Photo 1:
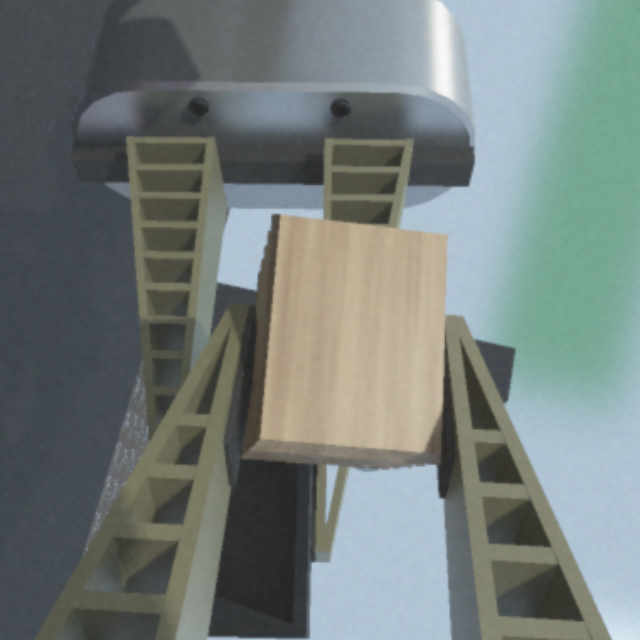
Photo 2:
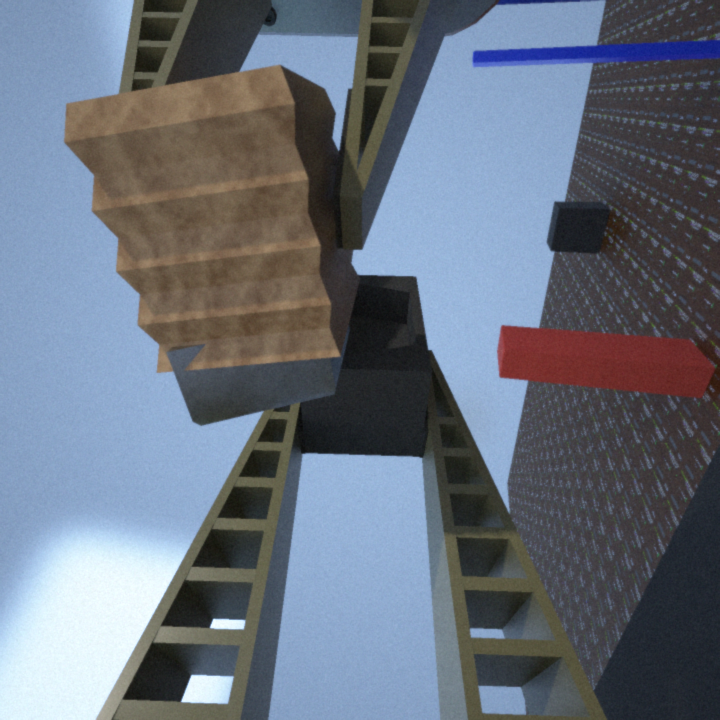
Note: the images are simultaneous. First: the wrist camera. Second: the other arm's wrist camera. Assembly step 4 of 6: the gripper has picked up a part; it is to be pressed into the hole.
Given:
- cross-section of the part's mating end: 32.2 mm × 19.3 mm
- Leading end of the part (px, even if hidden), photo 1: (315, 376)
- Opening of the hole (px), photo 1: (237, 516)
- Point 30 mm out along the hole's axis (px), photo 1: (212, 484)
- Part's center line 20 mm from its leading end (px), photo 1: (333, 357)
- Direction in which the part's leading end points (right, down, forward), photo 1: [-0.15, 0.23, 0.96]
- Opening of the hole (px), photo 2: (366, 314)
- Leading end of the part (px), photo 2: (288, 367)
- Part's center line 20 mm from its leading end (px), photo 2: (259, 249)
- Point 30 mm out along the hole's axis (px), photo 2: (370, 170)
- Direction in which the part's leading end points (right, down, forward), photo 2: [0.14, 0.89, 0.44]
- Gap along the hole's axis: 4.2 mm
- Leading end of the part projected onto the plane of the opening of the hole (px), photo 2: (290, 386)
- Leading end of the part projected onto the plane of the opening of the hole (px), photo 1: (315, 383)
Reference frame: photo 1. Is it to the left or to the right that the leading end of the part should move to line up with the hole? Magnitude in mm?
13.3 mm left
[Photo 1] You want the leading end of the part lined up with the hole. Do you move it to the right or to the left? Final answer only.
Left
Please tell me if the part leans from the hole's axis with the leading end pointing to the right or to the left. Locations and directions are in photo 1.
Left
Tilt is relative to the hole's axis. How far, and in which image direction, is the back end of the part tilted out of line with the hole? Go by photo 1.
9° to the right
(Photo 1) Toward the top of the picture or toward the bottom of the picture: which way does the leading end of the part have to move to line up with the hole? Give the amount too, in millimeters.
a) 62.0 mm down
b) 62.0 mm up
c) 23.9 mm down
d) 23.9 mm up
c
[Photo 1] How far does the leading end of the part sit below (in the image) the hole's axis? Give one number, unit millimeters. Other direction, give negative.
-23.9
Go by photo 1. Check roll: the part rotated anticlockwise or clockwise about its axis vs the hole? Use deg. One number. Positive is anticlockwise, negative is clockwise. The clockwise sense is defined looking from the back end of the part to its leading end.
-2
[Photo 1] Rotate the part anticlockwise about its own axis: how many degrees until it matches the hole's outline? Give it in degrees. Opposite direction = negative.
2
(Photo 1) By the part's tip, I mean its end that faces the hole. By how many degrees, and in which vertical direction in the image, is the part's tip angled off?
10° up
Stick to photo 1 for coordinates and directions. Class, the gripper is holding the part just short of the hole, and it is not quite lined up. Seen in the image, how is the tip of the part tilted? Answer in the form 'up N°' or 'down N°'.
up 10°
